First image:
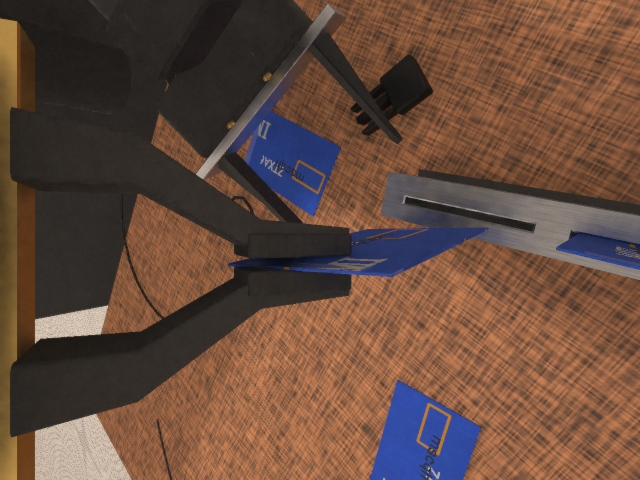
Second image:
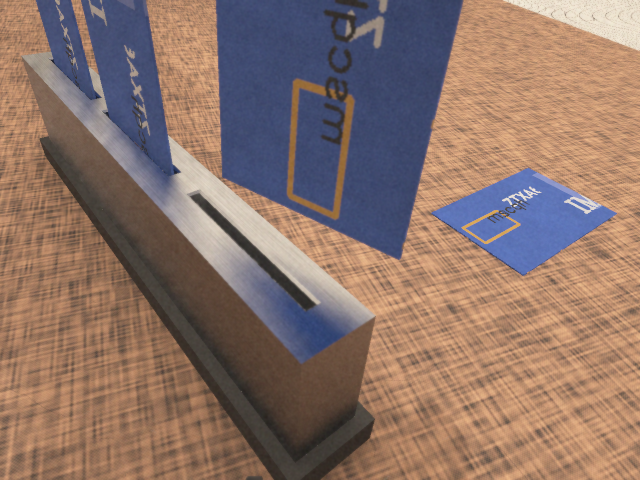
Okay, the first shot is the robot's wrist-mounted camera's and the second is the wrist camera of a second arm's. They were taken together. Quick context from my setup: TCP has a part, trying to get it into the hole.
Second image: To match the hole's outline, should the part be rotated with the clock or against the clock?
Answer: with
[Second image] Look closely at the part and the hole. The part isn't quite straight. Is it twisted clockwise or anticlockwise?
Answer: anticlockwise
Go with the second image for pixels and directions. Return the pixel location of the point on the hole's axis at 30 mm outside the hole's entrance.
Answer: [239, 138]
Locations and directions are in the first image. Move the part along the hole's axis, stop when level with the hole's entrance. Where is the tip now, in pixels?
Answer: [433, 228]
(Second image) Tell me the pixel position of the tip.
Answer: [302, 214]
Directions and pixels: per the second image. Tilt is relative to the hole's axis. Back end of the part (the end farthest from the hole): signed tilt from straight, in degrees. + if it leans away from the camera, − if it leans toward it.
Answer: 4°
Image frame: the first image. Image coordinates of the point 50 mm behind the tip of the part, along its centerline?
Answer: [365, 247]
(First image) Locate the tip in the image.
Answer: [422, 229]
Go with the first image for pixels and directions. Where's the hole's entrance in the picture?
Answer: [462, 212]
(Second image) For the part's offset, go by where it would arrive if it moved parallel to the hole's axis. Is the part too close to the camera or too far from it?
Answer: Too close
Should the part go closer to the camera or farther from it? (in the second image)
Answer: Farther
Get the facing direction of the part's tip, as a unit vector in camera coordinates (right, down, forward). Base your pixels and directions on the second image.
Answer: [-0.09, 0.81, 0.57]
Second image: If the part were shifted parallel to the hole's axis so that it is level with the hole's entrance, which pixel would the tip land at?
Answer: [300, 250]
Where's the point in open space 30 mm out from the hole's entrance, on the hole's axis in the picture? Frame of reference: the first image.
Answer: [437, 213]
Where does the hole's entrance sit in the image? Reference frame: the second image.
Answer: [245, 241]
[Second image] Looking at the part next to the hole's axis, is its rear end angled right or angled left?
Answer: Right
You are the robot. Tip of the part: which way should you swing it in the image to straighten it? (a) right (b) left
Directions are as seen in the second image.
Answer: a
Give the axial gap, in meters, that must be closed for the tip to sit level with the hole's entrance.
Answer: 0.0119 m
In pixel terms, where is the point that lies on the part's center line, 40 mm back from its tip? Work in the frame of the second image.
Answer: [316, 40]
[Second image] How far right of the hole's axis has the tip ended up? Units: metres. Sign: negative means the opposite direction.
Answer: 0.0145
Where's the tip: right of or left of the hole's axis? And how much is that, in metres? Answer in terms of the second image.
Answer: Right, 0.0145 m
